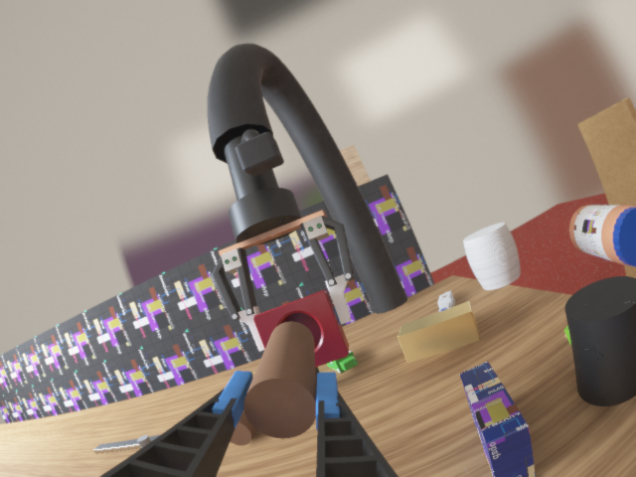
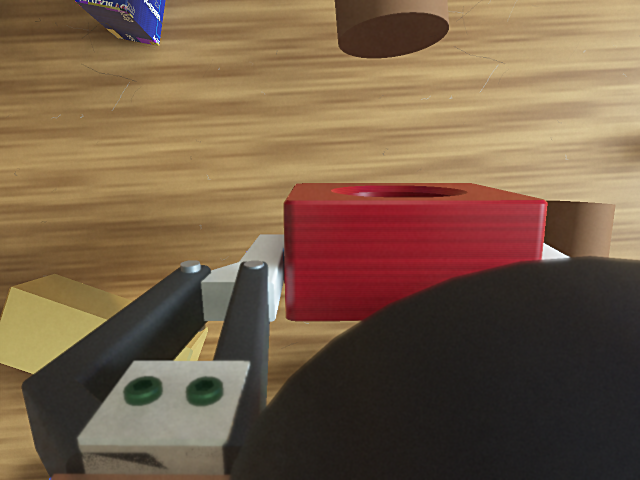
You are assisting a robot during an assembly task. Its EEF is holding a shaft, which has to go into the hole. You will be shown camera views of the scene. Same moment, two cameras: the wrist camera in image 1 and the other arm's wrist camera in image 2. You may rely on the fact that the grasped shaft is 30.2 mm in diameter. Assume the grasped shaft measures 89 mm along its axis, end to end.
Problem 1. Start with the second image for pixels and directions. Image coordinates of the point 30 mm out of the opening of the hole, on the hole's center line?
(401, 84)
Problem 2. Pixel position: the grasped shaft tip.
(392, 38)
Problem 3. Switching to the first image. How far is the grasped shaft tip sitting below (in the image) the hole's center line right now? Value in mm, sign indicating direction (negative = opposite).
-1.9
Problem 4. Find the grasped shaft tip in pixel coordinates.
(292, 342)
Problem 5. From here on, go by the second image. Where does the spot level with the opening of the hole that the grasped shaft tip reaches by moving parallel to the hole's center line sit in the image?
(388, 190)
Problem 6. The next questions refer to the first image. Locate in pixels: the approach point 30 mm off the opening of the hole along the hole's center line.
(291, 341)
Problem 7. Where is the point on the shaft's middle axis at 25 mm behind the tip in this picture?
(289, 355)
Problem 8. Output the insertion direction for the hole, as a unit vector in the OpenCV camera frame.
[0.11, 0.13, 0.99]
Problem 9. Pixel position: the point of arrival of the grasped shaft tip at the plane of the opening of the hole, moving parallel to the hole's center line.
(302, 332)
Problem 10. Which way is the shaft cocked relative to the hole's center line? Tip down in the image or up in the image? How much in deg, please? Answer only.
7.0° up
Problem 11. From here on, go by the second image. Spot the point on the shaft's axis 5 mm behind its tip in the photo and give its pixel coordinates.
(391, 19)
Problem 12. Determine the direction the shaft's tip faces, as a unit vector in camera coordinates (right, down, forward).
[0.08, 1.00, 0.04]
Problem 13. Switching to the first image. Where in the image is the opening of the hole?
(299, 334)
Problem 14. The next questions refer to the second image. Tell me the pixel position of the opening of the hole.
(397, 190)
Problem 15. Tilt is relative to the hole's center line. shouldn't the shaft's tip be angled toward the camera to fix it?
no
